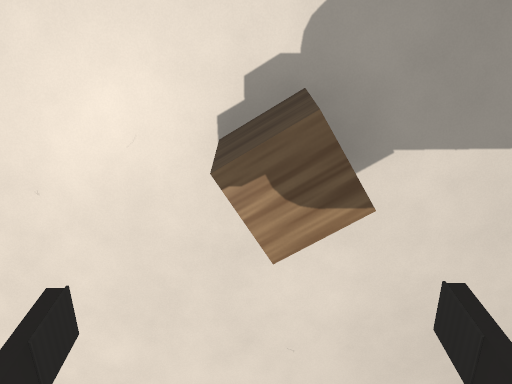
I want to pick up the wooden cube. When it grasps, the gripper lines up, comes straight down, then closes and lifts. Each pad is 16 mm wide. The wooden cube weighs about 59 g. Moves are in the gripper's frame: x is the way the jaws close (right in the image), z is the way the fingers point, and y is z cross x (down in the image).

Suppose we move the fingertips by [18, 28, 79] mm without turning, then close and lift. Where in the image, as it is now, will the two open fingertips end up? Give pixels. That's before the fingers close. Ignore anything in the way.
[189, 250] and [398, 247]

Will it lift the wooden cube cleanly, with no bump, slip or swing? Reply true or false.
false

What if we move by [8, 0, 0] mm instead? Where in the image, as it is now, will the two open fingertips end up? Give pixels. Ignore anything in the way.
[105, 309] and [468, 305]

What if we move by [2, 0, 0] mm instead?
[81, 310] and [444, 305]
